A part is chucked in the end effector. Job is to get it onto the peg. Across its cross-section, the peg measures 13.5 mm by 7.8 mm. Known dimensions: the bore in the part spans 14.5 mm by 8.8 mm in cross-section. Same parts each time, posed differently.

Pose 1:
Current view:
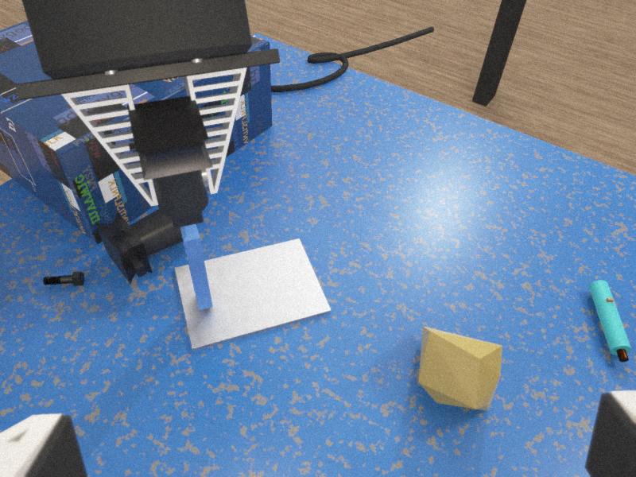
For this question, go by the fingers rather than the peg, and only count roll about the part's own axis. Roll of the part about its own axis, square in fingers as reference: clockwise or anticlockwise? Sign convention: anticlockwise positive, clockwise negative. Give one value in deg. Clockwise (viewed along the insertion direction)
0

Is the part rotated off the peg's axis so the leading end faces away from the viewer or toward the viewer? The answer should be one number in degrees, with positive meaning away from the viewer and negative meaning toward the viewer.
0

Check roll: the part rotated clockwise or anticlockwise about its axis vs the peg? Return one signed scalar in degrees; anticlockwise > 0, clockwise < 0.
0
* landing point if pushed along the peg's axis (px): [188, 227]
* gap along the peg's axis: 10.7 mm

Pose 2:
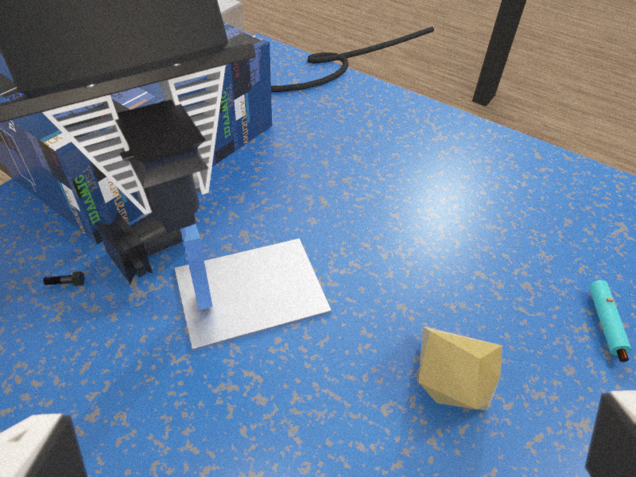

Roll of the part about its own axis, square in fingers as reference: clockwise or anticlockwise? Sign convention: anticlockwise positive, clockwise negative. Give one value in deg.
0

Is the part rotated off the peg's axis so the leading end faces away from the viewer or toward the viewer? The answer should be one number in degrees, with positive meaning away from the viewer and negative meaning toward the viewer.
2

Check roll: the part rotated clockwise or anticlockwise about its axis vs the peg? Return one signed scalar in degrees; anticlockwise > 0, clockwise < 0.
11
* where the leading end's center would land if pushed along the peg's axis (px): [178, 229]
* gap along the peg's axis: 9.8 mm

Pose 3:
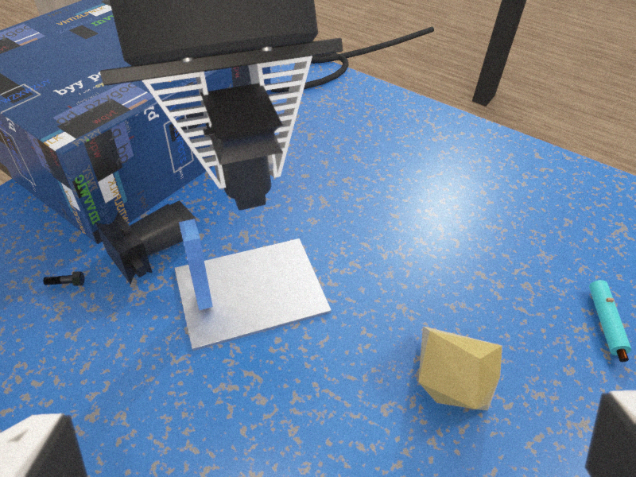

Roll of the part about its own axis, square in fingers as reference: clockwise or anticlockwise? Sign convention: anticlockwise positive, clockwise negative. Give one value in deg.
0

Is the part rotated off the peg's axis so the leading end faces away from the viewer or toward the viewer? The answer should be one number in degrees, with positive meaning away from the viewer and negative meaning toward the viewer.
2

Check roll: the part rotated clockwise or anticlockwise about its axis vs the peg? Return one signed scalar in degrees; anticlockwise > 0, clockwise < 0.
0
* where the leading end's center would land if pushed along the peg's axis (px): [248, 208]
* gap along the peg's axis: 9.8 mm
